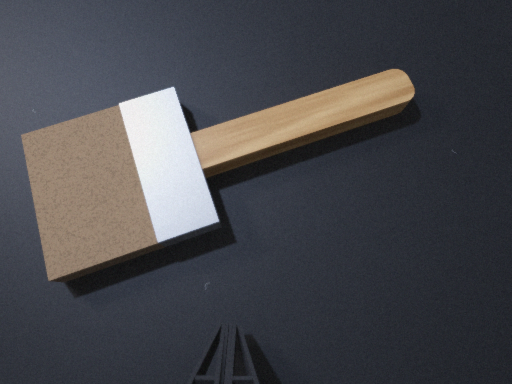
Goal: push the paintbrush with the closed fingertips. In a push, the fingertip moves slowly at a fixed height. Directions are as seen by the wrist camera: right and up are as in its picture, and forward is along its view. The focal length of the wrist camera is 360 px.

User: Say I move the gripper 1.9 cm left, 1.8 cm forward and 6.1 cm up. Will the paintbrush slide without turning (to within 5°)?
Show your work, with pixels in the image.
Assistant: The push goes from (229, 329) to (190, 178).
In the image, it goes mostly up.
The center of mass is at (184, 160).
The push's line passes through the center of mass.
Pushing up, through the center of mass, slides it with almost no turn.
Answer: Yes

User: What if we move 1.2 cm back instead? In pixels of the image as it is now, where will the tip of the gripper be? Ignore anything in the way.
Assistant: (226, 342)
